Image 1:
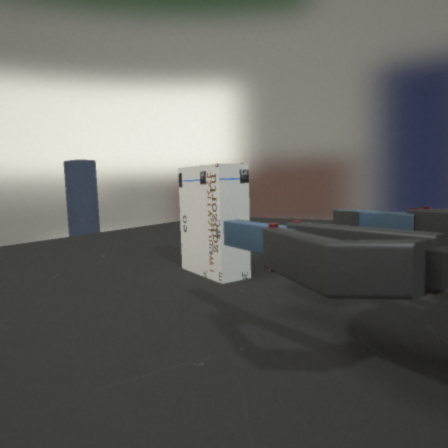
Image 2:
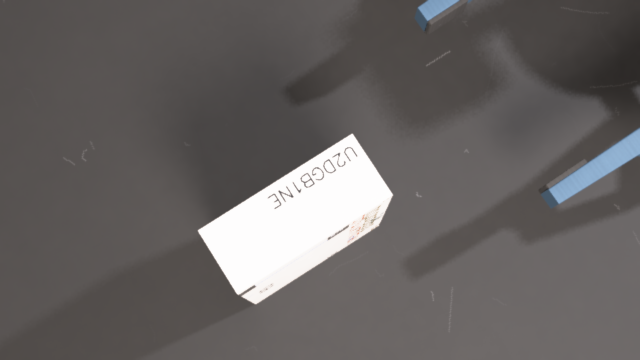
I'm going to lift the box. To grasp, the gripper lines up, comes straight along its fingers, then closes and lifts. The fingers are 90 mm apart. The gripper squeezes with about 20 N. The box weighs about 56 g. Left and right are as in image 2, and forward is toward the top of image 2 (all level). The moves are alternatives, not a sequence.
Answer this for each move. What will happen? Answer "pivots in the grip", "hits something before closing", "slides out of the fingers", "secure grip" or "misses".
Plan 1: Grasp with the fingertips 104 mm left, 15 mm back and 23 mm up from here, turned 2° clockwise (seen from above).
hits something before closing
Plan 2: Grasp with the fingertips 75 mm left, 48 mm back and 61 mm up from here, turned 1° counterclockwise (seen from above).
misses
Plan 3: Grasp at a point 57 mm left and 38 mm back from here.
secure grip
